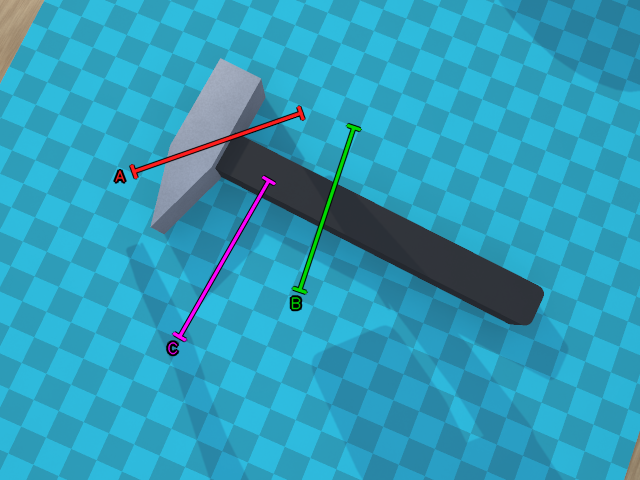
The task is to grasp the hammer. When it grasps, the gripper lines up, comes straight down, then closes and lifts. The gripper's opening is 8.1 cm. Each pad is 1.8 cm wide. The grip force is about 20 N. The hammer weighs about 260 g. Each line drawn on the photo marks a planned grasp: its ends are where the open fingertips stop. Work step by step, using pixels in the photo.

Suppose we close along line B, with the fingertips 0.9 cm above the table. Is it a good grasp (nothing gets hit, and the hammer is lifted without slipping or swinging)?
Open fingertips: (299, 290) and (353, 127)
Way in: clear.
The fingers overlap it by 0.7 cm from their tips.
Width at the pads: 2.1 cm
Once gripped, the pads press on it head-on.
Weight: about 260 g
Center of mass: (228, 148), 5.4 cm horizontally from the middle of where it's gripped
The pads can hold that.
Answer: Yes.
